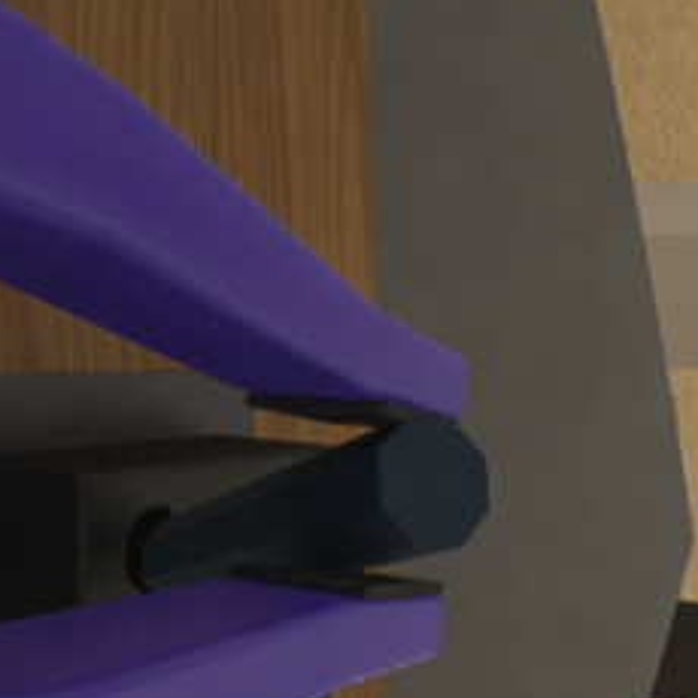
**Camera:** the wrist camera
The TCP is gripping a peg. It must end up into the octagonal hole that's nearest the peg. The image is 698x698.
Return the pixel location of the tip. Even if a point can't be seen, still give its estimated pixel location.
(181, 563)
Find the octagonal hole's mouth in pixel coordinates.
(155, 550)
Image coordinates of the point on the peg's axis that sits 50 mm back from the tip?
(290, 528)
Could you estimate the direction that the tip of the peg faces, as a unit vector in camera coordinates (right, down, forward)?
[-0.56, 0.19, 0.81]
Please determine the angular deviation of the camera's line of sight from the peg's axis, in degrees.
21.3 degrees
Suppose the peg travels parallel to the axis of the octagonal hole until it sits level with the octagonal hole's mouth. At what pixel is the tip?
(154, 558)
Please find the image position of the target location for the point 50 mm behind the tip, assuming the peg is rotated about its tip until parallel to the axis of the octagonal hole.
(405, 599)
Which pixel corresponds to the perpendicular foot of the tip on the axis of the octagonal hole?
(182, 555)
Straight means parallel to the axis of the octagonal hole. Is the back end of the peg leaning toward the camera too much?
Yes
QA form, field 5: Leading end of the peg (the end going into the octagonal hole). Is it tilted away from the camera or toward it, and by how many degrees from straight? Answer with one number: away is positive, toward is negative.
33.4°
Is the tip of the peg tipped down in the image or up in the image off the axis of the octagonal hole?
down
